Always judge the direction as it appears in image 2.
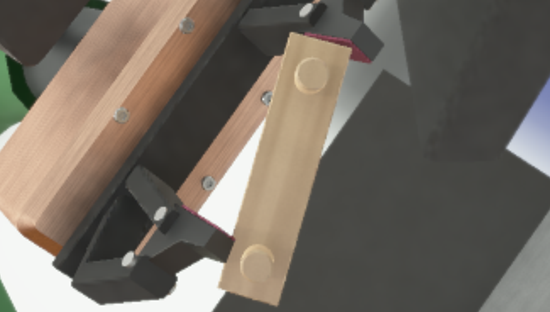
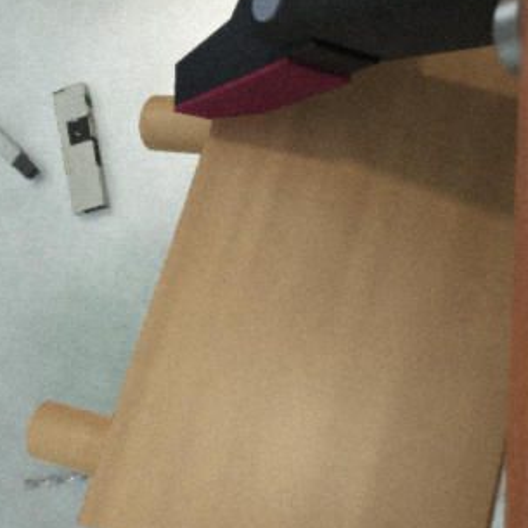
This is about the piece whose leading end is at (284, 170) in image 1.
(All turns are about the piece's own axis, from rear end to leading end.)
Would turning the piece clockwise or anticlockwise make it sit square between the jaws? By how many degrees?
anticlockwise, 19 degrees
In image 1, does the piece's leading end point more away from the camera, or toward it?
toward
